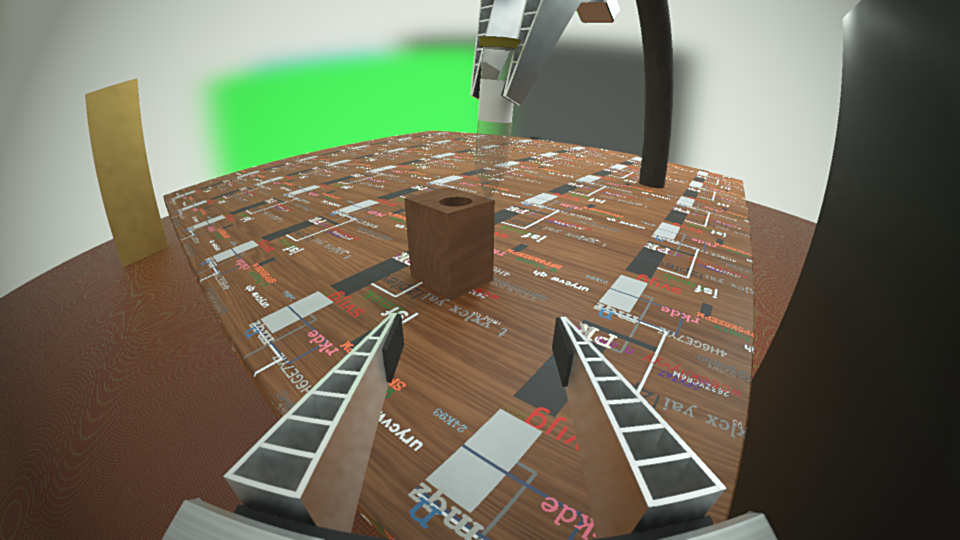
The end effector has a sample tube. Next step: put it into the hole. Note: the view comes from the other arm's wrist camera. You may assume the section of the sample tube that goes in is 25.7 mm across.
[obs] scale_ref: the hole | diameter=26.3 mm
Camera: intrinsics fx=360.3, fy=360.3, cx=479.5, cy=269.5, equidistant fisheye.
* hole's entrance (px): (455,201)
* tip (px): (488,196)
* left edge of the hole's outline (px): (439,201)
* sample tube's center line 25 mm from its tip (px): (490,166)
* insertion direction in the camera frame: [0.00, 0.88, 0.47]
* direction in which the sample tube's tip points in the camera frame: [-0.07, 0.86, 0.51]
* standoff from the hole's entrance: 0.4 mm
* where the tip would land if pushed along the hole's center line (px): (488,197)
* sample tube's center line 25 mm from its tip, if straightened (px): (488,166)
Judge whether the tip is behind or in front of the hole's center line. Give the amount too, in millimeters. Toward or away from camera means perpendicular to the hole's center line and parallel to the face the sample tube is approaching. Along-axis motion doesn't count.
Can't tell exactly from this view: probably between 7.0 mm behind and 18.0 mm behind. A closer look or another angle would help.
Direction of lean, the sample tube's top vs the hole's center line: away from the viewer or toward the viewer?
toward
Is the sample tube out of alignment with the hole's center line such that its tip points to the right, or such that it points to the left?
left
